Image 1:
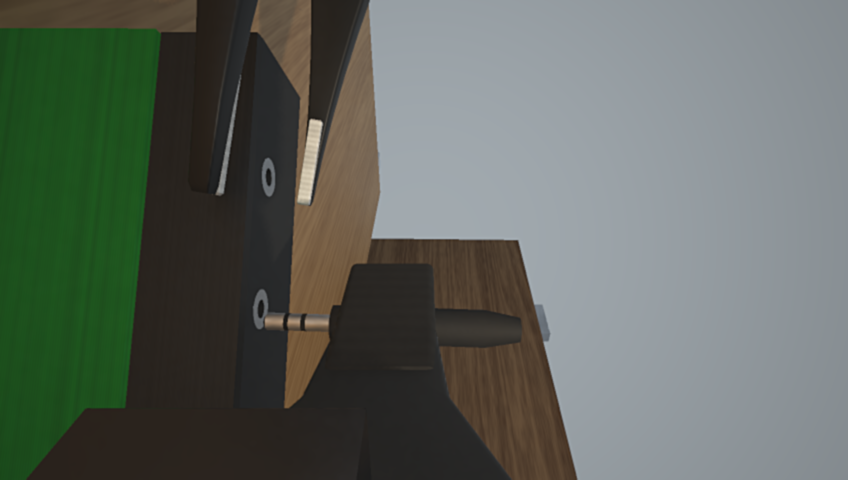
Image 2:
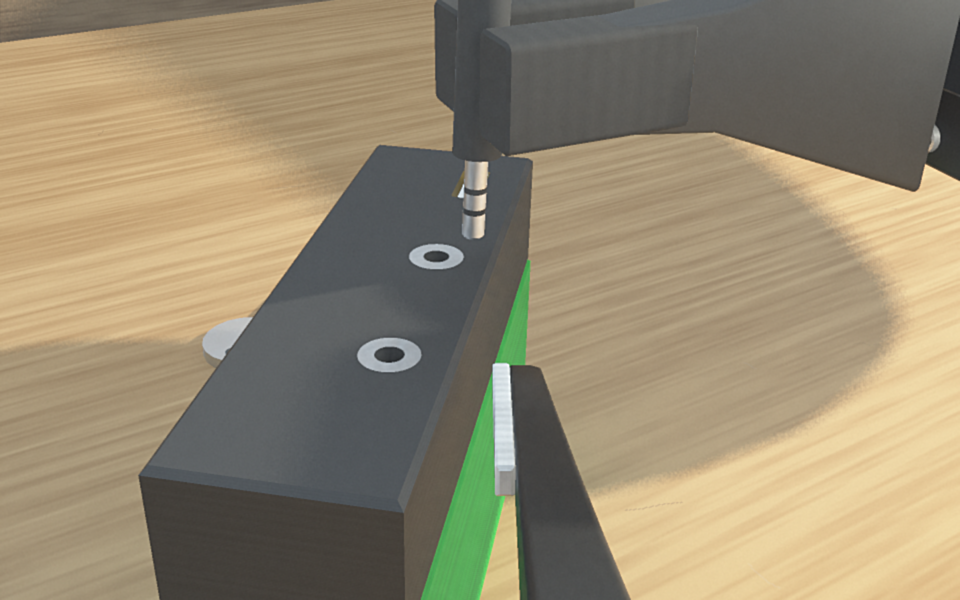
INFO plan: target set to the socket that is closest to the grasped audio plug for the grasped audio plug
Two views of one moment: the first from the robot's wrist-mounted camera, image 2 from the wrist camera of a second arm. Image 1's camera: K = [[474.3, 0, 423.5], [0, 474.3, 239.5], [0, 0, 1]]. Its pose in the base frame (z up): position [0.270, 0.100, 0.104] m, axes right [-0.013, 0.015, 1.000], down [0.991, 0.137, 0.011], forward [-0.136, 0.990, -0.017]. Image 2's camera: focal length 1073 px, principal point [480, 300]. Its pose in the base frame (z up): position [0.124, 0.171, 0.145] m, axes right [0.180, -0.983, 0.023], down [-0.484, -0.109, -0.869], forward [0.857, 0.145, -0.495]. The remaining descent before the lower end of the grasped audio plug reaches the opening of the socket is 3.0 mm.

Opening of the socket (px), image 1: [260, 309]
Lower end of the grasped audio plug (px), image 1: [265, 321]
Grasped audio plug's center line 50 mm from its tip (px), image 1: [510, 329]
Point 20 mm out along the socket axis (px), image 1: [352, 310]
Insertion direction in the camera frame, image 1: [-1.00, -0.01, 0.02]
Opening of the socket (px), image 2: [436, 256]
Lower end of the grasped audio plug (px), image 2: [472, 236]
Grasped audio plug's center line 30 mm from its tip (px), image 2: [482, 48]
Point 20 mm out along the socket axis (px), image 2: [436, 137]
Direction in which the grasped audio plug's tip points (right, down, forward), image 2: [-0.05, 0.88, 0.48]
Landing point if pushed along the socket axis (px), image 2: [472, 253]
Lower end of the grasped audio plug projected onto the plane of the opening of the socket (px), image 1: [250, 320]
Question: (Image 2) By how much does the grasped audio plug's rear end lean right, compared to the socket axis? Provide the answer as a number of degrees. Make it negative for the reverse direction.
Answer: 1
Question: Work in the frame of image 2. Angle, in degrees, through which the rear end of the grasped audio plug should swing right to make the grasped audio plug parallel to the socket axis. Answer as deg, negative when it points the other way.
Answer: -1
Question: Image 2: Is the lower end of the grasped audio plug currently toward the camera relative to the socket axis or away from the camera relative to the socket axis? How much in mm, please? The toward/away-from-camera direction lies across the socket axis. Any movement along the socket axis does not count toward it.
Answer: Away, 1 mm
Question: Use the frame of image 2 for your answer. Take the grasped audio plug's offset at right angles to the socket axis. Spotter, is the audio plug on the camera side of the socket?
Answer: No
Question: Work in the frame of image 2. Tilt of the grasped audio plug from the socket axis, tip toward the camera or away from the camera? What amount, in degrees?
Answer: Toward, 1 degree
